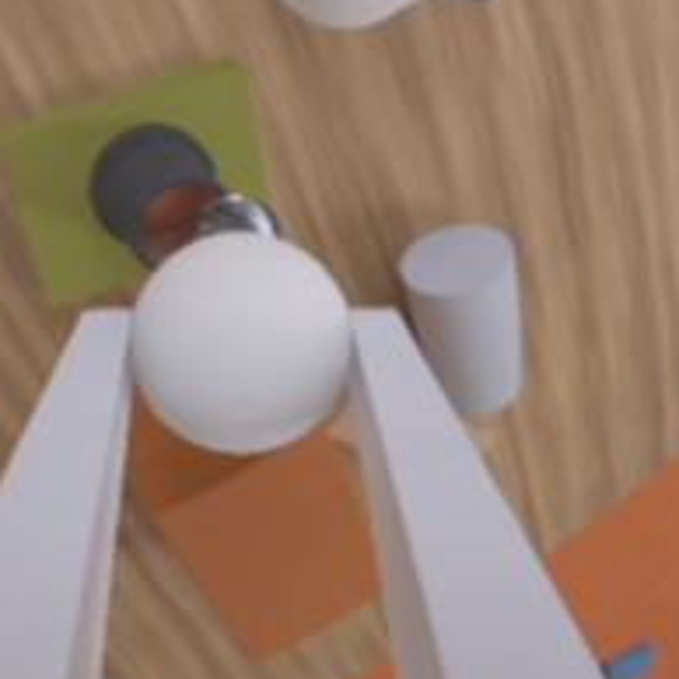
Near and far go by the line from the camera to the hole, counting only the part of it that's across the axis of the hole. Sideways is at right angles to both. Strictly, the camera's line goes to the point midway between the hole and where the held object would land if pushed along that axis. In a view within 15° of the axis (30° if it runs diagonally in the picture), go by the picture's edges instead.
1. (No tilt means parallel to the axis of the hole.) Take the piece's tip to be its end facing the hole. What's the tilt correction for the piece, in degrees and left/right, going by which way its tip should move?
17° left
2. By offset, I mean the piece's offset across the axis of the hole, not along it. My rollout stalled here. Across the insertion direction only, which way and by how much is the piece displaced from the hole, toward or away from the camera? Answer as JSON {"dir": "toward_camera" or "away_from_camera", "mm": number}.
{"dir": "away_from_camera", "mm": 4.3}
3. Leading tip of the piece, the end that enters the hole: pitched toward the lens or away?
Away
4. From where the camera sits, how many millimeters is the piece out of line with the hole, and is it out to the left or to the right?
5.8 mm, to the right
